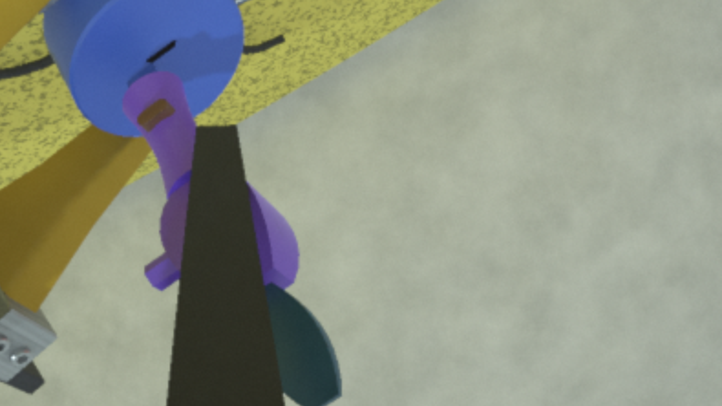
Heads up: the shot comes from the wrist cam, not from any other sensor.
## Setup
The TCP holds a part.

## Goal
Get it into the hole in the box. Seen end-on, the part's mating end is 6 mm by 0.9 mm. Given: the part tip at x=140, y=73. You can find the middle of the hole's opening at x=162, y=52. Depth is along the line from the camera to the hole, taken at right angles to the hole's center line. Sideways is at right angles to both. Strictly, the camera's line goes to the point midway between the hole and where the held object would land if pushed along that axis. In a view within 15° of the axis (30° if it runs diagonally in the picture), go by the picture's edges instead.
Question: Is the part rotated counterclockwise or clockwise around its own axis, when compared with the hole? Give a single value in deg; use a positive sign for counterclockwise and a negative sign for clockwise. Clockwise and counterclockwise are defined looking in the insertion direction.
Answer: 6
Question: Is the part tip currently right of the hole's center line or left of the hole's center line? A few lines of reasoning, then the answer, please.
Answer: Tip at x=140, y=73, hole at x=162, y=52
Gap along the axis ≈ 1.2 mm
Pushed straight in, it lands at x=138, y=70
Its miss has a component of 29.8 px left
Scale that way ≈ 5.43 px/mm
Offset = 29.8 / 5.43 = 5.5 mm
Answer: Left
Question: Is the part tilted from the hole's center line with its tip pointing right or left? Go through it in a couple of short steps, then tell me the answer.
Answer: Tip at x=140, y=73
50 mm back along its center line: x=259, y=290
If it were straight, that would be at x=283, y=274
The difference has a component of 28.6 px left
At about 7.5 px/mm, that's 28.6 / 7.5 = 3.8 mm
Its rear end leans asin(3.8 / 50) = 4° that way, so its tip points right
Answer: Right
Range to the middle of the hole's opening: 12.5 cm
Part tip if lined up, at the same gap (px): x=164, y=55
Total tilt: 4°
